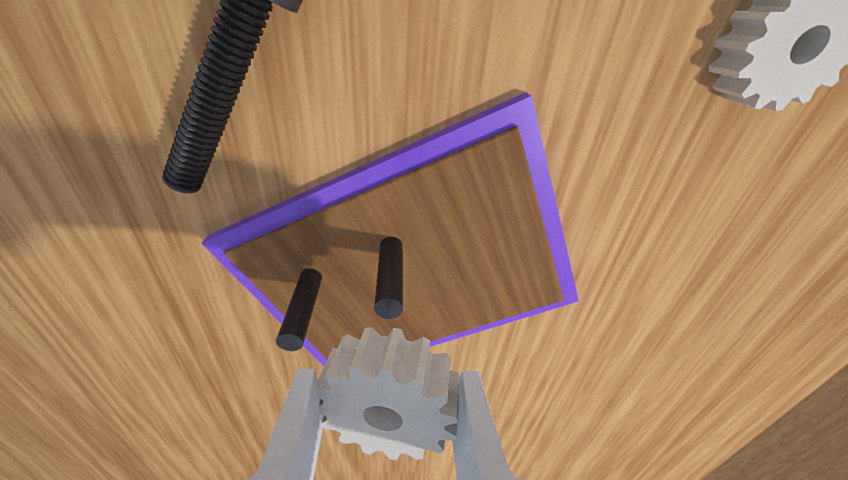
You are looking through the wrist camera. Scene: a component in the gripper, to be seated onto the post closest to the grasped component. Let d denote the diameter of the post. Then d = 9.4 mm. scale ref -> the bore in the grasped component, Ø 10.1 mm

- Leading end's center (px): (393, 375)
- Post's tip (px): (388, 308)
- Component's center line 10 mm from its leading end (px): (384, 409)
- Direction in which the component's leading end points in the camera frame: [0.16, -0.51, 0.84]
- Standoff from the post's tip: 22.9 mm
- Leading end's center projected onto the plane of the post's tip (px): (394, 314)
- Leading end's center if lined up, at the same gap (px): (385, 370)
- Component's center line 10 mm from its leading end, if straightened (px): (392, 411)
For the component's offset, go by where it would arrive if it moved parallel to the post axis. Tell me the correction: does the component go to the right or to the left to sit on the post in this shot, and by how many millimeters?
To the left, 2.0 millimeters
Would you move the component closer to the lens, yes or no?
Yes
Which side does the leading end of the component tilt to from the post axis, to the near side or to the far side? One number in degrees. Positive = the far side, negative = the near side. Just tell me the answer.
3
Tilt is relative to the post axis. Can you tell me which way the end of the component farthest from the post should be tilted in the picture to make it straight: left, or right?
Right
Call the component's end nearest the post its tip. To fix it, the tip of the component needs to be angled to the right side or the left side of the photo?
It needs to be angled to the left side.
